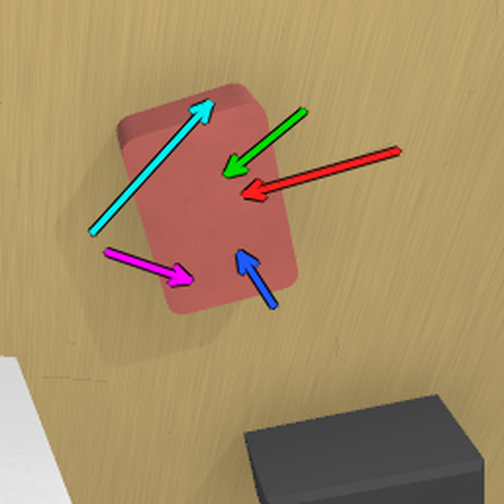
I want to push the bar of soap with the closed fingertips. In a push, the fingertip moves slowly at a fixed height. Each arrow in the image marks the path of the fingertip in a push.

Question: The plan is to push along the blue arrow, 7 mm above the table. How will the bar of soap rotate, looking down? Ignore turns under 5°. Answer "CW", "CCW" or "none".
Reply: none
